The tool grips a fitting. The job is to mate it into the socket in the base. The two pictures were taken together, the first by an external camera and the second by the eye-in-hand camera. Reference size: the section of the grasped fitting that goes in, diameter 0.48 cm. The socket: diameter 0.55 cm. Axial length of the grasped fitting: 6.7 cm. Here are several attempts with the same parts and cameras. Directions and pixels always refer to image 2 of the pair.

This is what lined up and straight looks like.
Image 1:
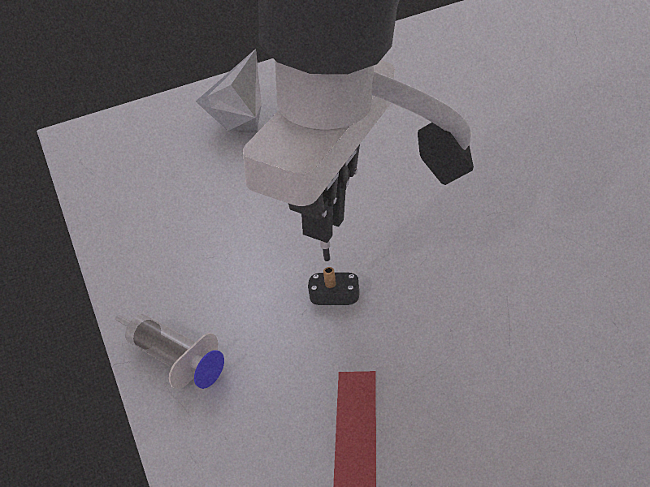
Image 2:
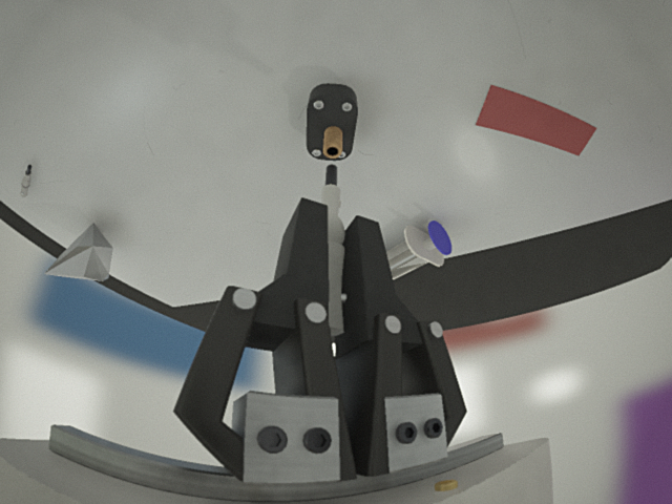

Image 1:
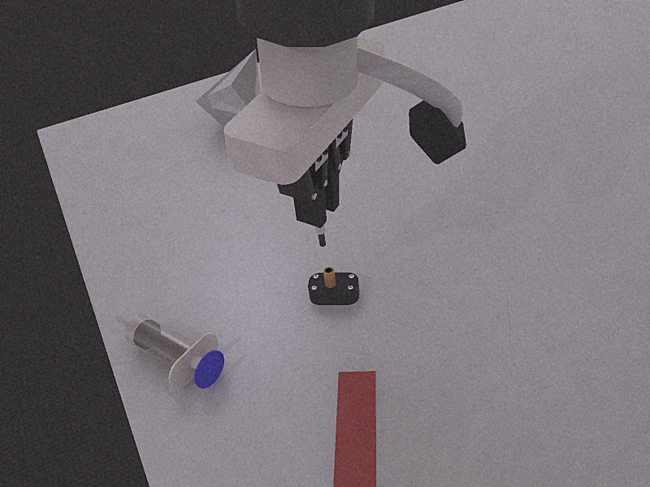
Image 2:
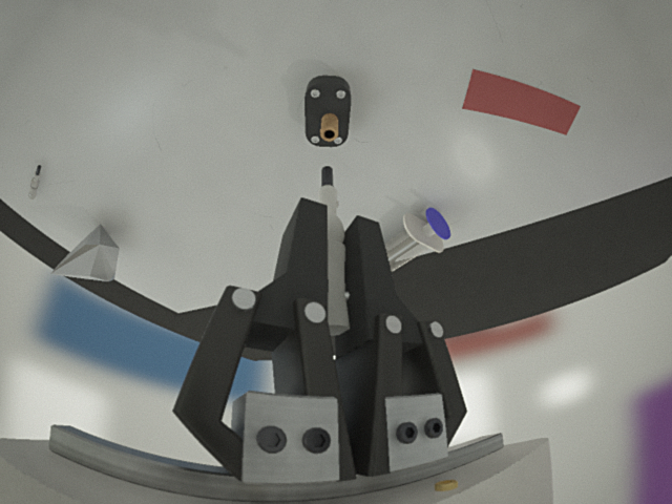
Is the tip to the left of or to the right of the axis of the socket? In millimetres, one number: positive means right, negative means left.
-0.5
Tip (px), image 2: (327, 169)
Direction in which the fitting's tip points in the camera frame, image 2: [-0.02, -0.84, 0.55]
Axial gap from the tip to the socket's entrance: 25.9 mm

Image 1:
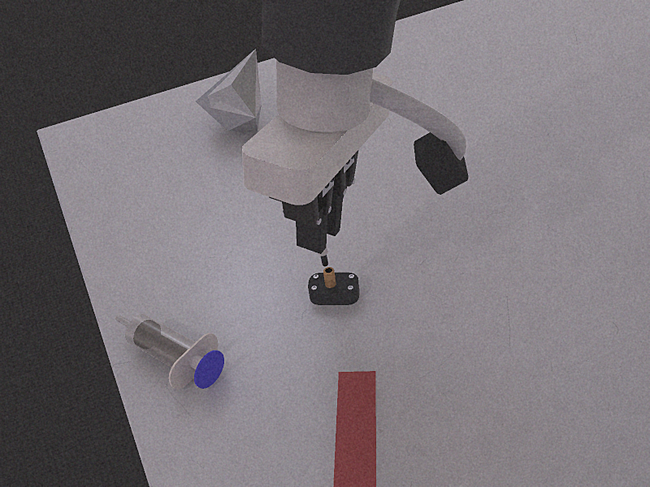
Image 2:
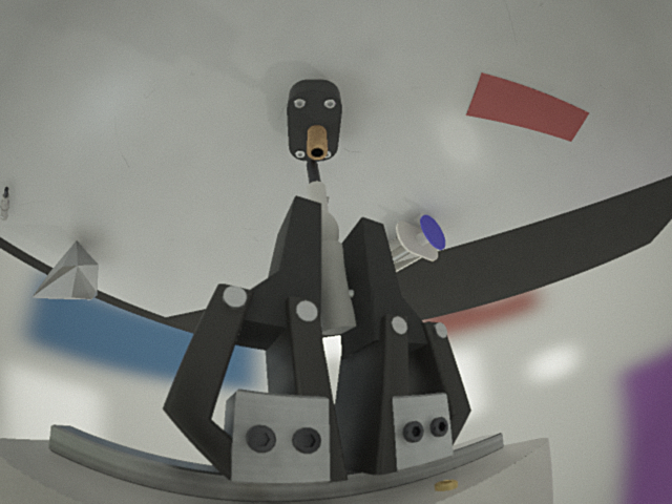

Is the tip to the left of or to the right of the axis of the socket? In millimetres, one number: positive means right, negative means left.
-2.3
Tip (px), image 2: (311, 163)
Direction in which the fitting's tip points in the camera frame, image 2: [-0.16, -0.87, 0.46]
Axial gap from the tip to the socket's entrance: 4.4 mm

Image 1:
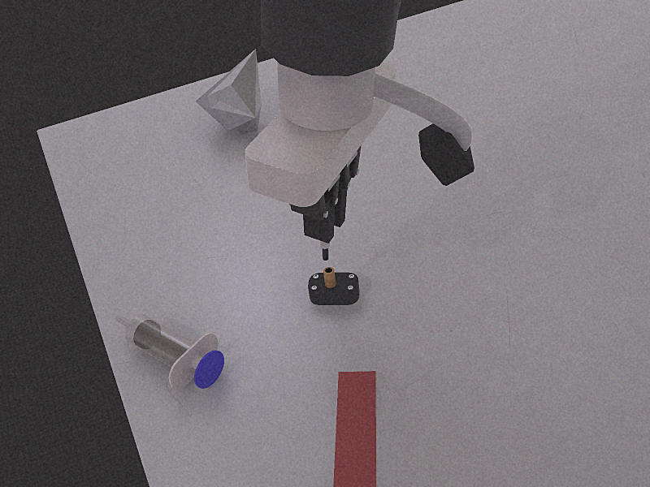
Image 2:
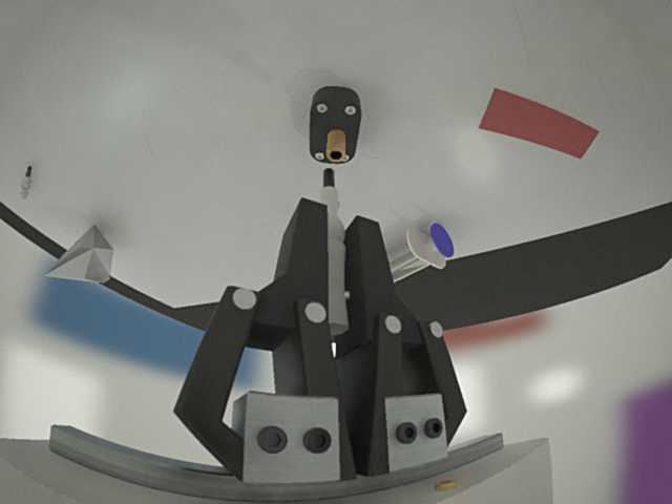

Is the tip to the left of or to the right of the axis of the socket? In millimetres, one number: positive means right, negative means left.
-2.8
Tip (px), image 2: (328, 172)
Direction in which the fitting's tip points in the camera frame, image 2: [-0.01, -0.82, 0.58]
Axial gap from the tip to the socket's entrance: 9.8 mm

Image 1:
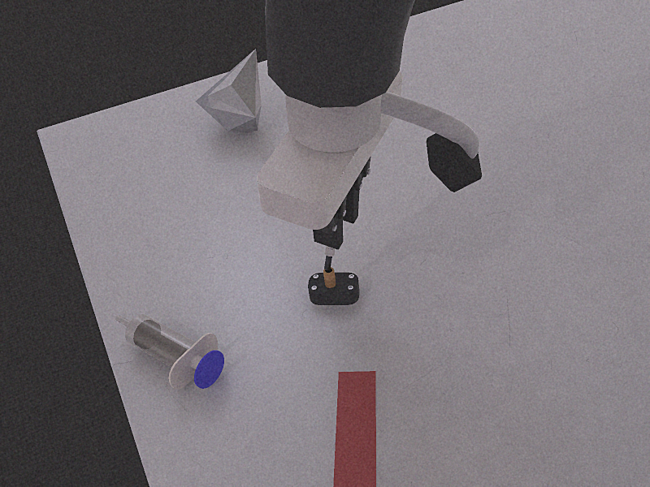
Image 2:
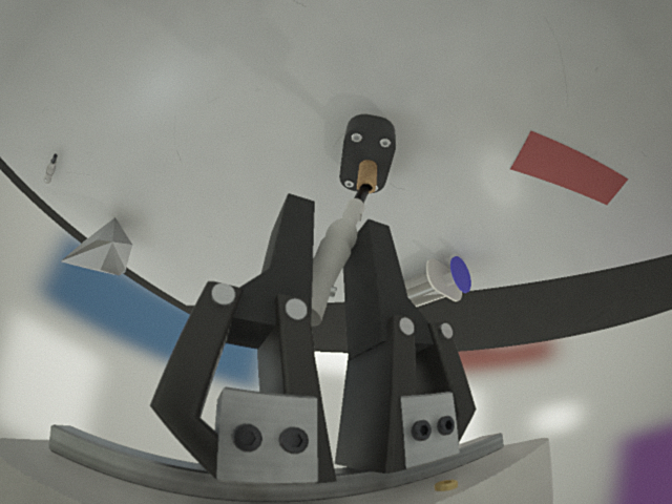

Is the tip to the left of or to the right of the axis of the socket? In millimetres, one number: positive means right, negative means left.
-0.9
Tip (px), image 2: (363, 190)
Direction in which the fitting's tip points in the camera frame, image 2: [0.33, -0.65, 0.69]
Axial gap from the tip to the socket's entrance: 0.8 mm

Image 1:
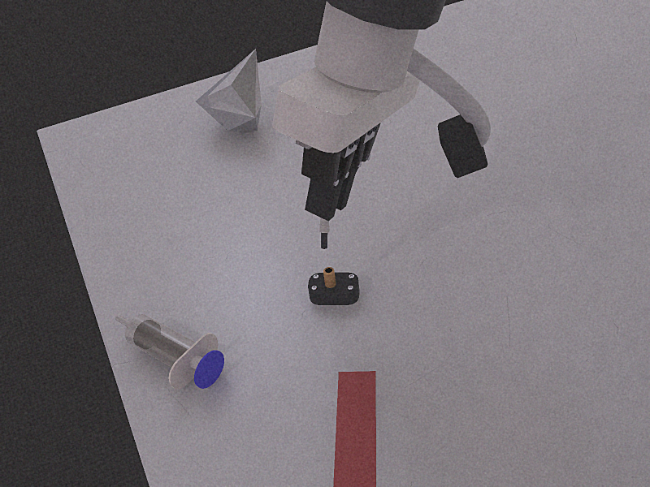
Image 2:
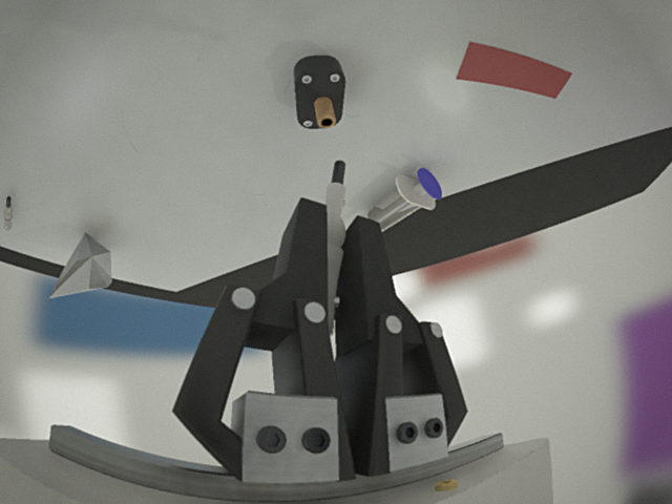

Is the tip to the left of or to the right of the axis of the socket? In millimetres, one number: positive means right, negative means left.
1.8
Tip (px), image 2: (340, 163)
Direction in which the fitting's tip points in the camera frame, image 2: [0.12, -0.89, 0.44]
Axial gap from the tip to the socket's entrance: 25.1 mm
